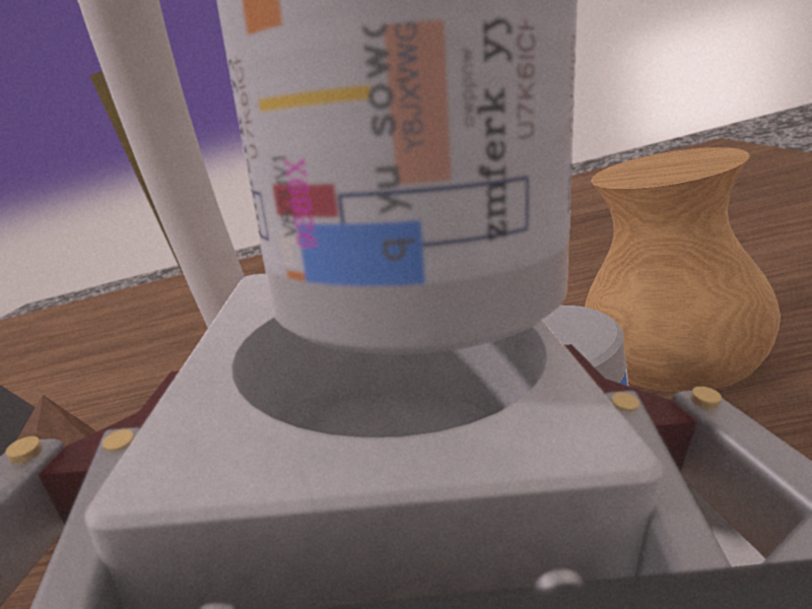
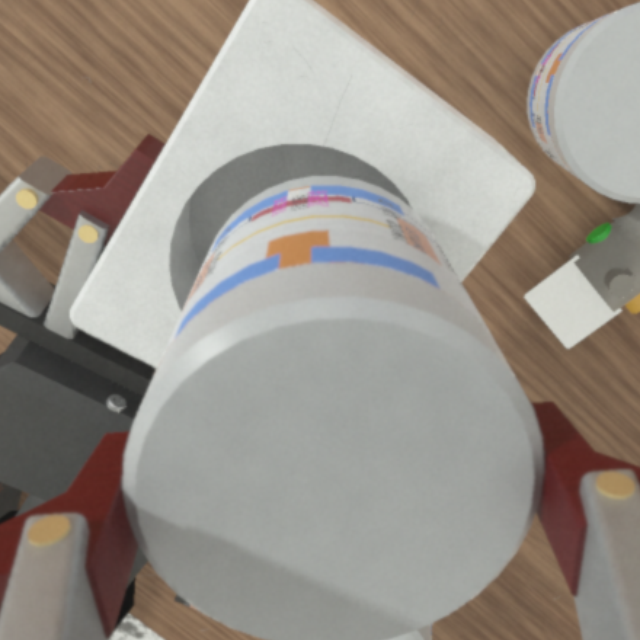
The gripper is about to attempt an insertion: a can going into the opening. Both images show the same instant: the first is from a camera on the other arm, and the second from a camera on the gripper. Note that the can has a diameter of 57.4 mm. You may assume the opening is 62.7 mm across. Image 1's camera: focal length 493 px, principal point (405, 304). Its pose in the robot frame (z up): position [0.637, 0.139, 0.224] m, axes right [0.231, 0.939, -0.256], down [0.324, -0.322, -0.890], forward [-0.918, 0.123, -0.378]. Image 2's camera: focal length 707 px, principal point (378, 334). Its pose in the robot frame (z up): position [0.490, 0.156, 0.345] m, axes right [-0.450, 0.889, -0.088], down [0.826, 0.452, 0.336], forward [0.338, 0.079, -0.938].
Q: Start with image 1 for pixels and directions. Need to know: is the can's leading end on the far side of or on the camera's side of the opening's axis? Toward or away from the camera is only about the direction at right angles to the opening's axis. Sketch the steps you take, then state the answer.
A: Image 1: leading end at (418, 297), opening at (390, 342)
Image 2: leading end at (326, 296), opening at (300, 272)
Let g be the gap along the axis, d the offset away from image 1's camera, and s the offset to the right in image 1
s ≈ 6.2 mm
In image 1 it looks 8.9 mm out along the axis: 0.89 g + 0.45 d - 0.02 s = 8.9
In image 2 it looks 5.4 mm out along the axis: 0.39 g - 0.75 d + 0.54 s = 5.4
Solving: g = 9.1 mm, d = 2.0 mm
Answer: far side
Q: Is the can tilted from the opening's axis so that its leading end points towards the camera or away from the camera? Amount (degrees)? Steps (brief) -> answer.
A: Leading end at (418, 297)
50 mm back along its center line: (398, 18)
If it were straight, that would be at (412, 14)
The difference has a component of 2.4 px away from the camera
At about 0.94 px/mm, that's 2.4 / 0.94 = 2.6 mm
Its tail end leans asin(2.6 / 50) = 3° that way, so its leading end points towards the camera
Answer: towards, 3 degrees
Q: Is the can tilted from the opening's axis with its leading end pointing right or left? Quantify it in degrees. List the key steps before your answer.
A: Leading end at (418, 297)
50 mm back along its center line: (398, 18)
If it were straight, that would be at (412, 14)
The difference has a component of 13.7 px left
At about 5.98 px/mm, that's 13.7 / 5.98 = 2.3 mm
Its tail end leans asin(2.3 / 50) = 3° that way, so its leading end points right
Answer: right, 3 degrees
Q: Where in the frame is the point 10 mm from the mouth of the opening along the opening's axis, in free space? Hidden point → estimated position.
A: (387, 297)
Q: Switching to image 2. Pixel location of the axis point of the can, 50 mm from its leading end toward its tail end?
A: (333, 400)
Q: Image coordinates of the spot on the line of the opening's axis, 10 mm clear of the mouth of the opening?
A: (300, 289)
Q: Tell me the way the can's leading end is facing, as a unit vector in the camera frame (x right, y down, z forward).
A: [-0.09, -0.40, 0.91]
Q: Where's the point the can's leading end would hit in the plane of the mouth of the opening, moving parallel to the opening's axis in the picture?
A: (325, 281)
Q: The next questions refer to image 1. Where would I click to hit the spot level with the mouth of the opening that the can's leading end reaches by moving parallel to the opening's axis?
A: (419, 337)
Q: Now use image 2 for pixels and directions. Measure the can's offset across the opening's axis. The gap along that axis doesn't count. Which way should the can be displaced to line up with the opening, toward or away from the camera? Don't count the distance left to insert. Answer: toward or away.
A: toward
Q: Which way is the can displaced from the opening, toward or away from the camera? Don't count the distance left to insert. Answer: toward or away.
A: away
